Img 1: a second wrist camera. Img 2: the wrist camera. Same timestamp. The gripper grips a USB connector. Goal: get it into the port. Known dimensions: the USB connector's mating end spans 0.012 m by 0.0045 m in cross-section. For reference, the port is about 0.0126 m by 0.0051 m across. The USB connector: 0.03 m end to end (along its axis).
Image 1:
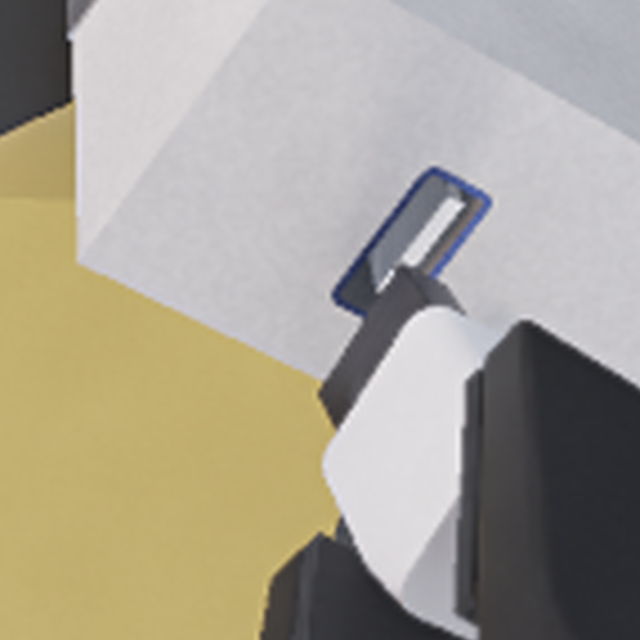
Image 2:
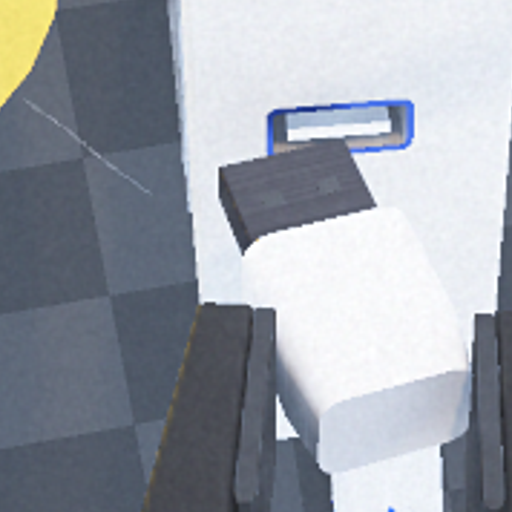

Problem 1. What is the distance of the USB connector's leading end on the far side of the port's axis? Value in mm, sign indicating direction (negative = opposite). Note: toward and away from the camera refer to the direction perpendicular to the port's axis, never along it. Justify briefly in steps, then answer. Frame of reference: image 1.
Image 1: leading end at (381, 339), port at (411, 249)
Image 2: leading end at (281, 168), port at (340, 129)
Let g be the gap along the axis, d the offset away from image 1's camera, and s the offset to the right in image 1
s ≈ -3.7 mm
In image 1 it looks 5.9 mm out along the axis: 0.56 g + 0.83 d + 0.02 s = 5.9
In image 2 it looks -5.9 mm across the axis (right is positive): -0.79 d + 0.61 s = -5.9
Solving: g = 3.8 mm, d = 4.6 mm
Answer: 4.6

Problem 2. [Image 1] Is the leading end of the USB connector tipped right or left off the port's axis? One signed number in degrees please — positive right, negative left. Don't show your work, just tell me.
-9

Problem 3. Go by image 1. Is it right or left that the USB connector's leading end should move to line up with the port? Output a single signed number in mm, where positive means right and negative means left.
3.7

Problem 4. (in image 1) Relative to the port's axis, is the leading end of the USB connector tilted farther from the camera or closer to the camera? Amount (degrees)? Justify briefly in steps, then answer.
If it were straight, the USB connector would be seen about 36° from end-on
It's seen about 29° from end-on
Its rear end leans 36 - 29 = 7° closer to the camera, so its leading end points farther from the camera
Answer: 7 degrees farther
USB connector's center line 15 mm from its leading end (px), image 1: (435, 430)
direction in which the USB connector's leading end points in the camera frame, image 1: [-0.31, -0.27, 0.91]
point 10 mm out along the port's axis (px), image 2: (354, 204)
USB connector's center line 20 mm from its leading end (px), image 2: (353, 326)
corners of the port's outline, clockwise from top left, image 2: (272, 114), (407, 103), (406, 143), (273, 155)
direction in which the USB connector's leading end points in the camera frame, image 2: [-0.35, -0.57, 0.74]
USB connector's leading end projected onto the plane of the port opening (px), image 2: (277, 141)
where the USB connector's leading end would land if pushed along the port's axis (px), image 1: (375, 311)
